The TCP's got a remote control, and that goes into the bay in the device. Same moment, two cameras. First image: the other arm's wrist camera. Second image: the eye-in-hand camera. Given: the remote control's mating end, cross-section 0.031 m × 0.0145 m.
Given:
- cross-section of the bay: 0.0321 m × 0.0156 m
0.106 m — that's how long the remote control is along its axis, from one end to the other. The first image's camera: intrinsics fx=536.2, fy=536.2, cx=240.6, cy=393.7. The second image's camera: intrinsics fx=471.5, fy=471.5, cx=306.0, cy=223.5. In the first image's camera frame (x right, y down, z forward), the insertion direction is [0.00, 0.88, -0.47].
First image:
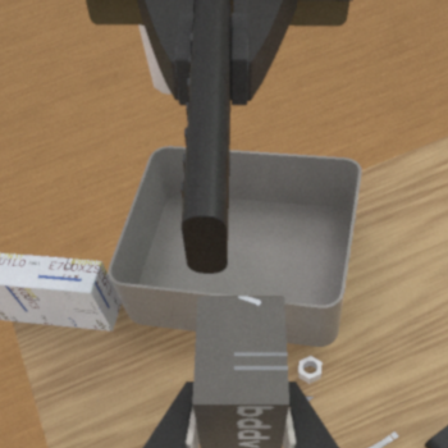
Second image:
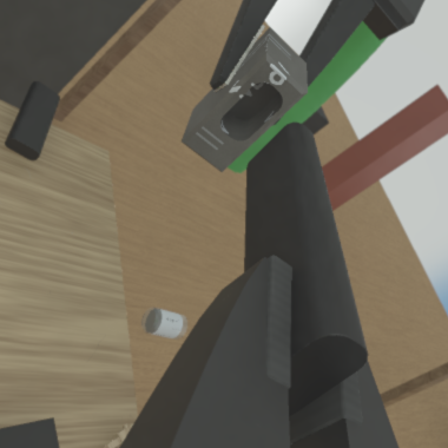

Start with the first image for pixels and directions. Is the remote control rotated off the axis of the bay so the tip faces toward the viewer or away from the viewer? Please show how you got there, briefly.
Tip at [205, 247]
50 mm back along its center line: [209, 135]
If it were straight, that would be at [209, 148]
The difference has a component of 13.2 px toward the viewer
At about 2.35 px/mm, that's 13.2 / 2.35 = 5.6 mm
Its rear end leans asin(5.6 / 50) = 6° that way, so its tip points away from the viewer
Final answer: away
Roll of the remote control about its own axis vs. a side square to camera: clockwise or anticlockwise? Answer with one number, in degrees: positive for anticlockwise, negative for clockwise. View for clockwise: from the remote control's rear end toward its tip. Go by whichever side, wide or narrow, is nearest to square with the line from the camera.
-5
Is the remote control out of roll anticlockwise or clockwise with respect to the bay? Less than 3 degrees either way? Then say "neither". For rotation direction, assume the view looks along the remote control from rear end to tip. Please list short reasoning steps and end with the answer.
Across its tip, its midline runs from [183, 247] to [227, 247]
Matched to the bay, that would run from [183, 247] to [227, 247]
So it's rolled about 0°
Final answer: neither
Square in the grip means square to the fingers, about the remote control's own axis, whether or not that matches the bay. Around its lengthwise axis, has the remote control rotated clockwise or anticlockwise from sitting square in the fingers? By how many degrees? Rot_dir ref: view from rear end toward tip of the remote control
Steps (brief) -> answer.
Across its tip, its midline runs from [183, 247] to [227, 247]
Square in the fingers, that would run from [183, 247] to [227, 247]
So it's rolled about 0°
Final answer: 0 degrees
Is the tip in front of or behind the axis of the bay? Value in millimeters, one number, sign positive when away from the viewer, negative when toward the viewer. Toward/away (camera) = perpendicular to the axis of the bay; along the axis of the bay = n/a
-7.5
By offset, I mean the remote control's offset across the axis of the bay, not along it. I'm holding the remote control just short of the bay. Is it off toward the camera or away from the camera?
It's off toward the camera.
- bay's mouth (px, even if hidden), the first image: [238, 338]
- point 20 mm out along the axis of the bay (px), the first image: [239, 289]
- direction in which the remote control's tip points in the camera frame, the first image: [-0.01, 0.93, -0.37]
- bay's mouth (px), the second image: [251, 112]
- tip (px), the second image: [280, 154]
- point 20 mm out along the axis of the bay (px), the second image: [247, 135]
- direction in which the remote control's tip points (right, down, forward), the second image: [-0.09, -0.57, 0.81]
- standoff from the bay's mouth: 31.5 mm
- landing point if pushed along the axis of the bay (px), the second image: [282, 117]
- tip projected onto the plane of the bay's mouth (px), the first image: [202, 324]
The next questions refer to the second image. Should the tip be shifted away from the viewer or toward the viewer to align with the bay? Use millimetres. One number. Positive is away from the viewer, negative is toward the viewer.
-0.4
